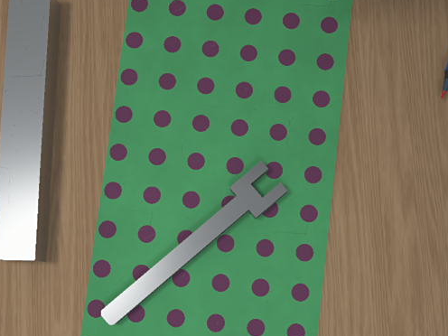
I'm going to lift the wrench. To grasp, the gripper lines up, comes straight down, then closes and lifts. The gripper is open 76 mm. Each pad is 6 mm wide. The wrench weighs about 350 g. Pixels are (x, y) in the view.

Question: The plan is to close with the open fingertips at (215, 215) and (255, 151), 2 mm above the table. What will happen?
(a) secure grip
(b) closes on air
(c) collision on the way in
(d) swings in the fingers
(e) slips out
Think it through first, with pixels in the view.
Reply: Way in: a finger hits the wrench at (217, 216).
Answer: c
